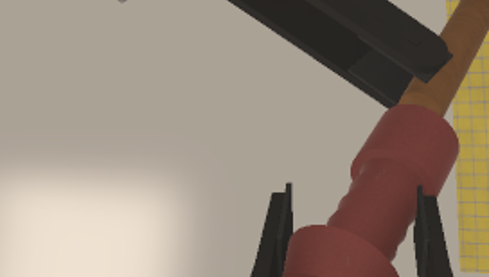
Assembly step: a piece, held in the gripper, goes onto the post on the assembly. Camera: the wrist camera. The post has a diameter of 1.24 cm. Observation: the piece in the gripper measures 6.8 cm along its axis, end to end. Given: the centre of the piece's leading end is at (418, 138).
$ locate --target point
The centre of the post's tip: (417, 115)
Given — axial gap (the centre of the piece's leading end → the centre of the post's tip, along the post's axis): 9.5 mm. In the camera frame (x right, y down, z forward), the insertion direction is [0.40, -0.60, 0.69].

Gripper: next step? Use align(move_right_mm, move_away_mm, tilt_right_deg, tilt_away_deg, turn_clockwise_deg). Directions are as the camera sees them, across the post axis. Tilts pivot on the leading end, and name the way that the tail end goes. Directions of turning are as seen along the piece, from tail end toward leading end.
align(-3.1, 2.5, 0, 0, 0)

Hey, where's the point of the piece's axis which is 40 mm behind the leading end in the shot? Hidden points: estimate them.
(352, 253)

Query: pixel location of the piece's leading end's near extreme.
(434, 110)

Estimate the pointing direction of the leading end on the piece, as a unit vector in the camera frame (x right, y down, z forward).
[0.41, -0.59, 0.70]

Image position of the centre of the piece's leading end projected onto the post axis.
(404, 138)

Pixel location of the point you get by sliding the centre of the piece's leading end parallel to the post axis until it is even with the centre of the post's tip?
(431, 115)

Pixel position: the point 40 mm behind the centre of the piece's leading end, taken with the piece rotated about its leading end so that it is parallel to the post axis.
(353, 254)

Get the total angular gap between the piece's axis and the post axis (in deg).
0.7°

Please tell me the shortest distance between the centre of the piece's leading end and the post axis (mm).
4 mm
